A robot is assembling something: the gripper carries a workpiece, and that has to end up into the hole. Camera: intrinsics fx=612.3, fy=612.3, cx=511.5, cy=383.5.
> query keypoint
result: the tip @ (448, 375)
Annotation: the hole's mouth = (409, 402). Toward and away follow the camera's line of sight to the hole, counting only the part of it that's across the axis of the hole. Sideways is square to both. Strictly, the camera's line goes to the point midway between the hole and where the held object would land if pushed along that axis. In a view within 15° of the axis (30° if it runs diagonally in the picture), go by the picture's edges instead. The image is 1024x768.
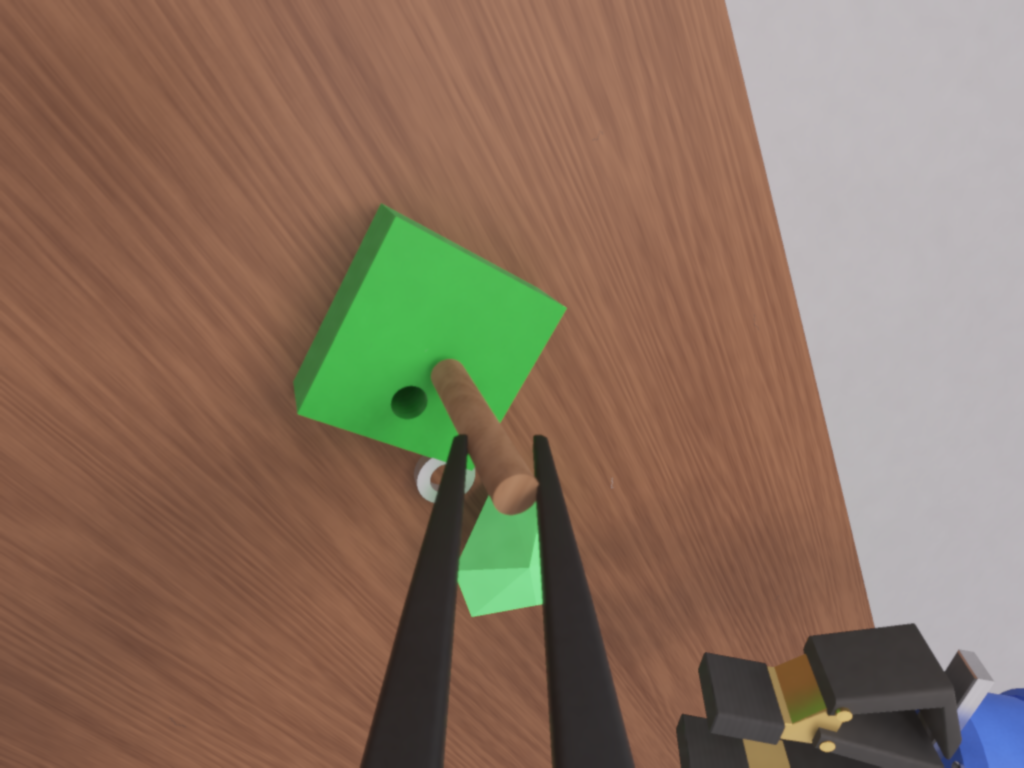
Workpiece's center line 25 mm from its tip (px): (466, 406)
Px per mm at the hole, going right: 2.7
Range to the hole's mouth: 23.2 cm
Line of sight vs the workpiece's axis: 29°
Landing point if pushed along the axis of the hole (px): (444, 369)
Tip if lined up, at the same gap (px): (412, 408)
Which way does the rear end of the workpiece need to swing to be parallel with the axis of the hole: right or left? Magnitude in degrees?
2° right
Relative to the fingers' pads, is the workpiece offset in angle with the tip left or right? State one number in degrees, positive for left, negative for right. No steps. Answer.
+18
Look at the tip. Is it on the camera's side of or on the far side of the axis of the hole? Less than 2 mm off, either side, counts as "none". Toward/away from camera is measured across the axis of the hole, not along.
Camera's side
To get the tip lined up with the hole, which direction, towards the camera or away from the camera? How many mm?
5 mm away
